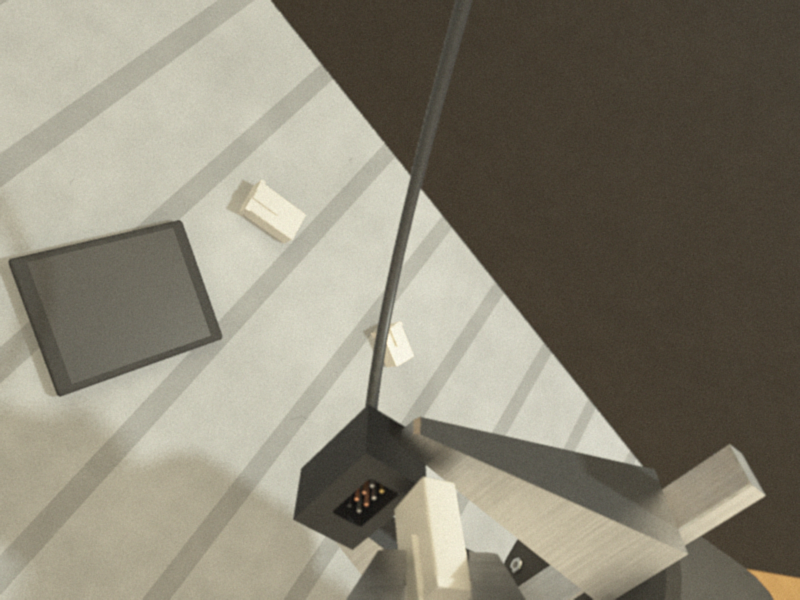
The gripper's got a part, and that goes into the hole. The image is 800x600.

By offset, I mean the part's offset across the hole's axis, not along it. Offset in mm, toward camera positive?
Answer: 6.0 mm
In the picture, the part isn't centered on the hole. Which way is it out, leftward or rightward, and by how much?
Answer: Rightward, 13.9 mm
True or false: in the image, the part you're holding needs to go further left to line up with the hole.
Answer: True
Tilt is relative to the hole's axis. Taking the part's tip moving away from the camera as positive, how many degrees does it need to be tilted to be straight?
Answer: 10°
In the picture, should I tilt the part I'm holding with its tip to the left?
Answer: No
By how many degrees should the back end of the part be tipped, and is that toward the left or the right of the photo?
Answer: 5°, toward the left.
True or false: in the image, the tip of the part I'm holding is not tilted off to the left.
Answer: False
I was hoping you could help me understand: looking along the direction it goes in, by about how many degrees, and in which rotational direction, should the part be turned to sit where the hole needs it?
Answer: 13° clockwise
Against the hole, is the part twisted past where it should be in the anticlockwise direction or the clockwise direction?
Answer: anticlockwise
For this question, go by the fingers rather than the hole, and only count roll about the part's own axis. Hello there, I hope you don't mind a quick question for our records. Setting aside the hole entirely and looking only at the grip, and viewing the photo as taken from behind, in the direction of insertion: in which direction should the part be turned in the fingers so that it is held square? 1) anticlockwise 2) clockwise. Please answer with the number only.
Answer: 1
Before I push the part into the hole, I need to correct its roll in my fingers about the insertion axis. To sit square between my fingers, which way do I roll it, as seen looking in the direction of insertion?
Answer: Counterclockwise
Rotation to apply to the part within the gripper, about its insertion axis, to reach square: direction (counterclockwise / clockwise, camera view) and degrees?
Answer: counterclockwise, 28°
